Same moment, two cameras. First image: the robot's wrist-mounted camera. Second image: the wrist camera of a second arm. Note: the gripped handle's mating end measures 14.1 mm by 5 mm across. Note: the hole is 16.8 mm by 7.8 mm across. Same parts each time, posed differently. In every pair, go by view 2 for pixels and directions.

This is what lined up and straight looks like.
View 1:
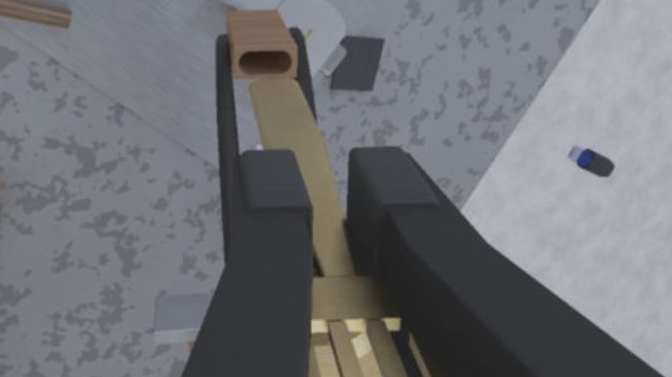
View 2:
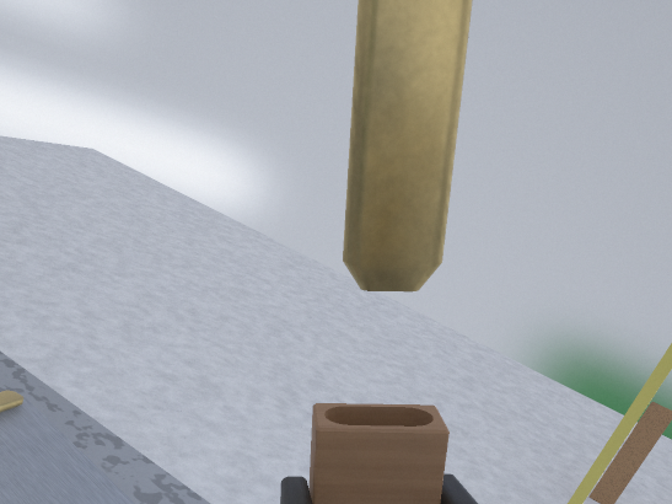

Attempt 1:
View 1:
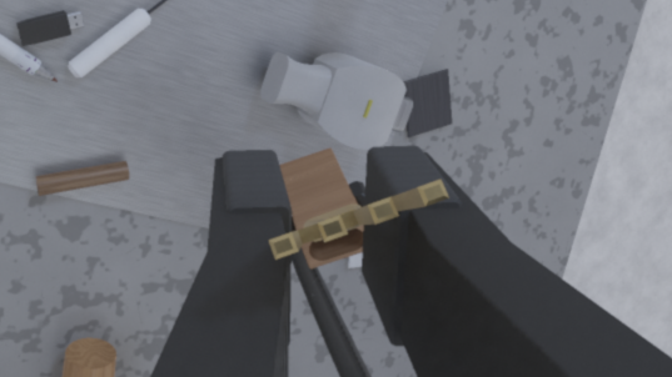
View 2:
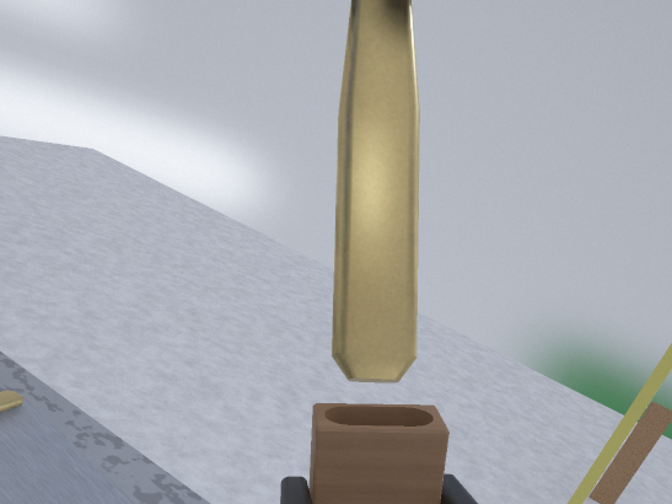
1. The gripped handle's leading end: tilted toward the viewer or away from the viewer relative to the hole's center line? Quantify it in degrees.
Toward, 32°
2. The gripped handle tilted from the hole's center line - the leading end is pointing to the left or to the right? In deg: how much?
Right, 4°
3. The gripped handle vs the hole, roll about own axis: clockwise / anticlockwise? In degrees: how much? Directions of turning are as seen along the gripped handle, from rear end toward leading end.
Anticlockwise, 1°
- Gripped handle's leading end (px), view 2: (373, 380)

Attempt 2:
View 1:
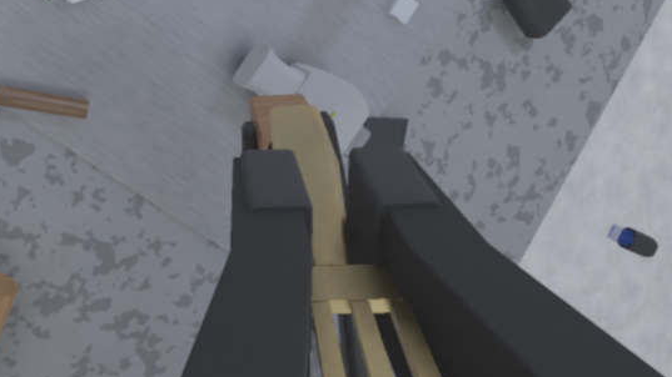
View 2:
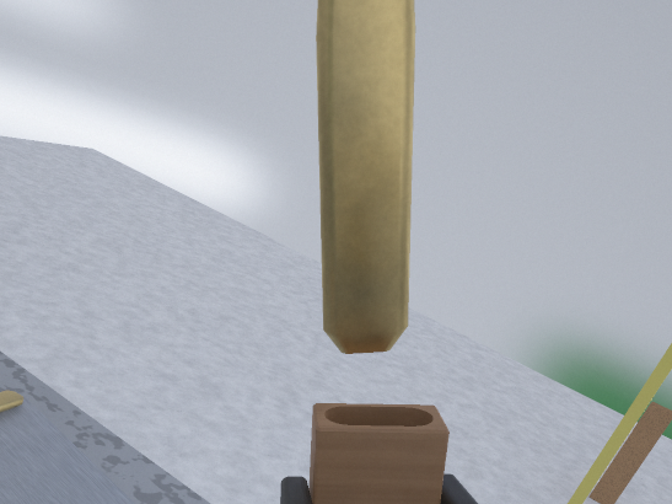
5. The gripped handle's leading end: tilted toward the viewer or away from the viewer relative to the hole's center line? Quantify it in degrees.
Away, 1°
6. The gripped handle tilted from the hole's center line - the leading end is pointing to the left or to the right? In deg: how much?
Right, 4°
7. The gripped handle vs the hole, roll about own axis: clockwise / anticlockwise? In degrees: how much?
Anticlockwise, 1°
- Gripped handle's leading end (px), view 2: (365, 350)

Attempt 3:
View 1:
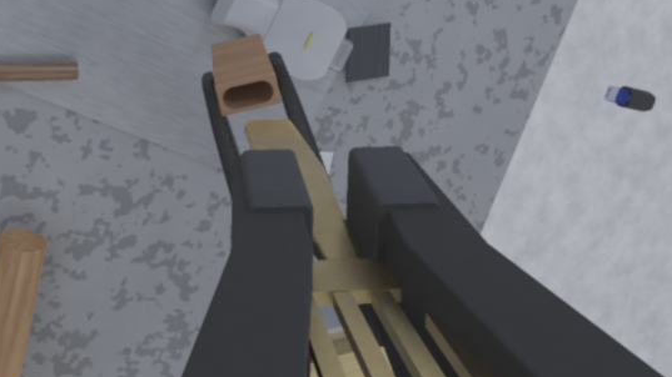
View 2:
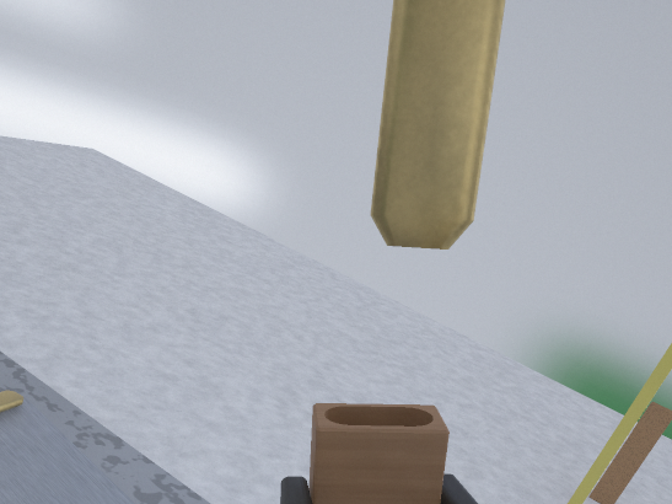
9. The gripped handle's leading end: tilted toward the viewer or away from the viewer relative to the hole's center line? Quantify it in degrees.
Toward, 9°
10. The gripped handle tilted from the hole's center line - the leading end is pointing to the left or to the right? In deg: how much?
Left, 2°
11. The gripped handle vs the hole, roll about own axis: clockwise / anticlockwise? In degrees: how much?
Clockwise, 12°
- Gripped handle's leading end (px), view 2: (417, 247)
